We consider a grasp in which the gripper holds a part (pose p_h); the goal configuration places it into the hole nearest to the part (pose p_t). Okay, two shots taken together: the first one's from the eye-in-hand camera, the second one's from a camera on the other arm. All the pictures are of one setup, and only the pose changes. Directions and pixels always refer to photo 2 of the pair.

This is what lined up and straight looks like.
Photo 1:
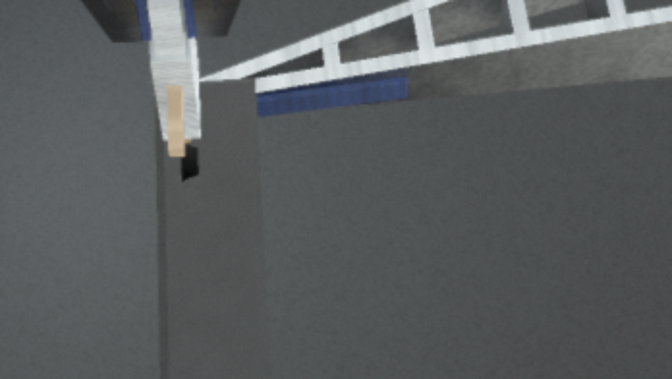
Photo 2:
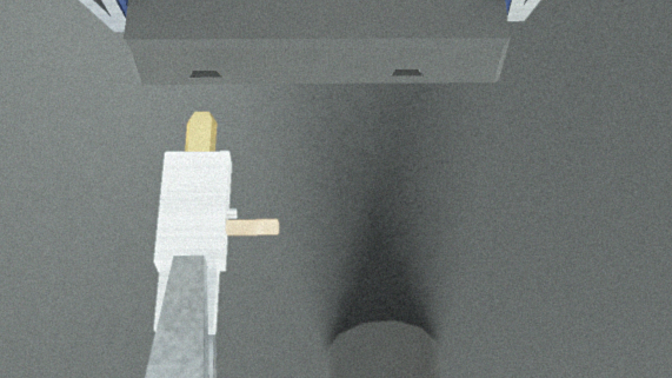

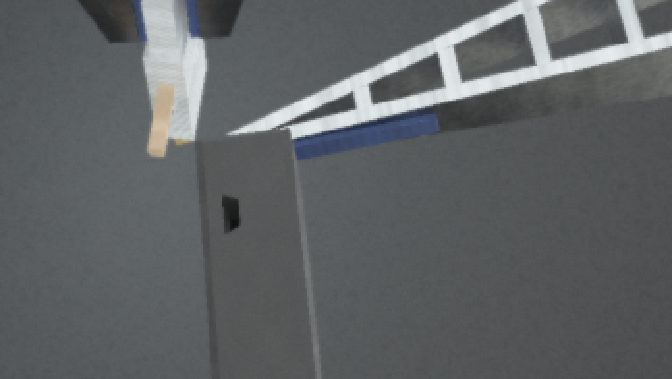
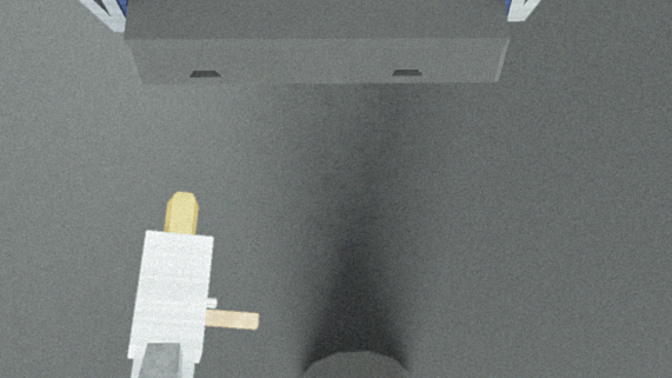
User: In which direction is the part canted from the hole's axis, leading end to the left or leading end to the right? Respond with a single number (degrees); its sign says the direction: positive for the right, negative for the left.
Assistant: 1.8

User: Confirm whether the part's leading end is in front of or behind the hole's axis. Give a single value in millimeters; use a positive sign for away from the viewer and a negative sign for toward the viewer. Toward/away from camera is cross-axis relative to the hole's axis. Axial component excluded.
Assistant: 4

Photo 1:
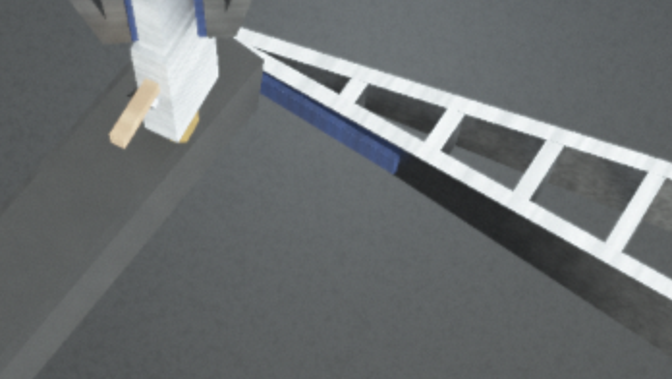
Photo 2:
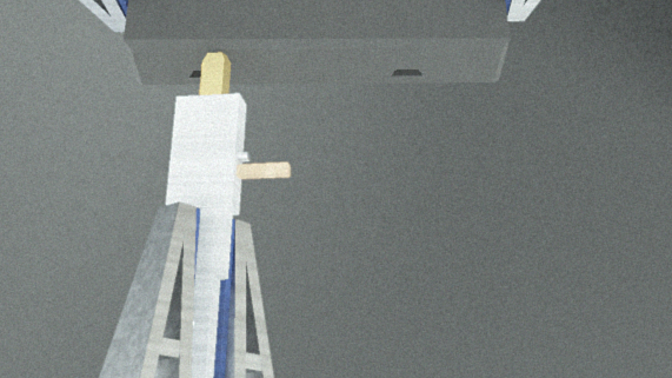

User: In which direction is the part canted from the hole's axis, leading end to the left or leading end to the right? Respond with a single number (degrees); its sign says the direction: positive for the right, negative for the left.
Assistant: 0.5

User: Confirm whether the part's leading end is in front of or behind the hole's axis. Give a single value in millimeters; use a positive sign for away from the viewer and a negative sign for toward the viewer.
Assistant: -10
